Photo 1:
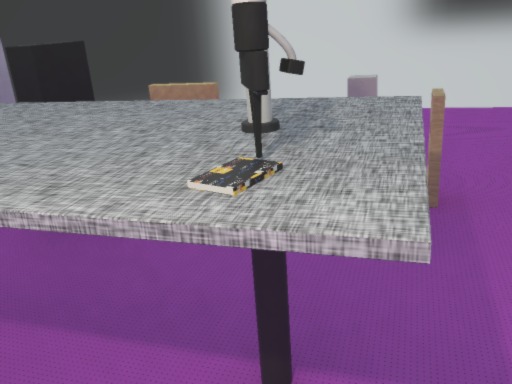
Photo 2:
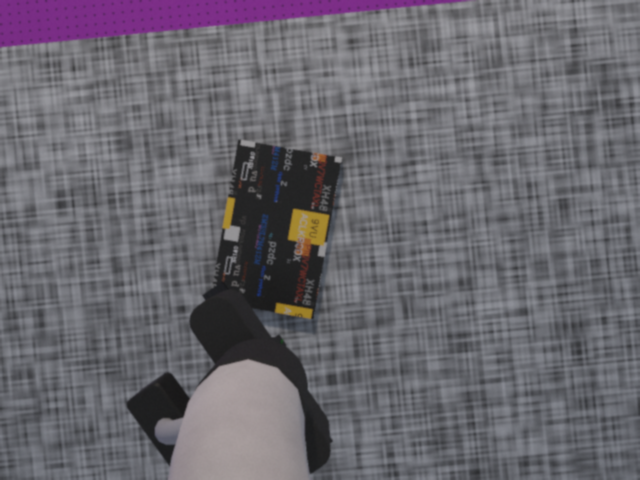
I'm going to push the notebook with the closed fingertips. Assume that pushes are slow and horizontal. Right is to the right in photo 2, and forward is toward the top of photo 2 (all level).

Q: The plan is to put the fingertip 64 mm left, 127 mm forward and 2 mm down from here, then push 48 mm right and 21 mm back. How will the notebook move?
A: It slides along with almost no turn.
